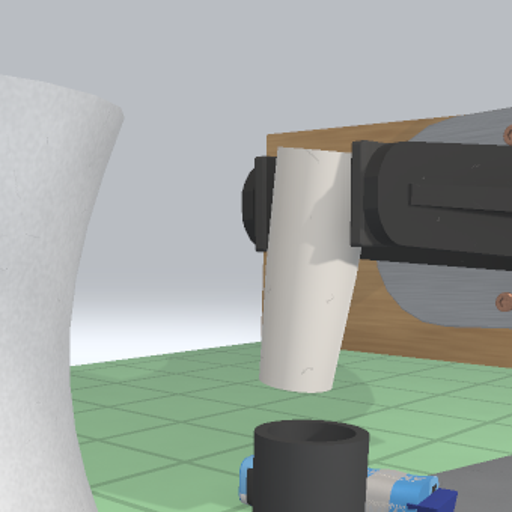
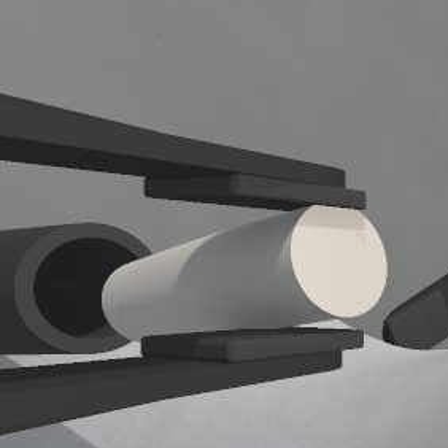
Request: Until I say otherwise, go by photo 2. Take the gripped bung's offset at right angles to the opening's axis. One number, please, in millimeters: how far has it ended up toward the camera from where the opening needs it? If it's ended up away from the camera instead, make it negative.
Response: -2 mm
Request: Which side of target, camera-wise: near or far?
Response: Far.
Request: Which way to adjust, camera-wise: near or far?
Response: Near.
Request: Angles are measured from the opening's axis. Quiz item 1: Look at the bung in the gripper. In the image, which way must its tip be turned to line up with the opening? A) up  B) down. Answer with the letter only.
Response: A
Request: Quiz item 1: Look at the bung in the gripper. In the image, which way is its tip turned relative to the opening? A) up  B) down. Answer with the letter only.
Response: B
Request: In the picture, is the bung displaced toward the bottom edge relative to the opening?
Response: Yes
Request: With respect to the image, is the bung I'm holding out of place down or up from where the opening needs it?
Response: down
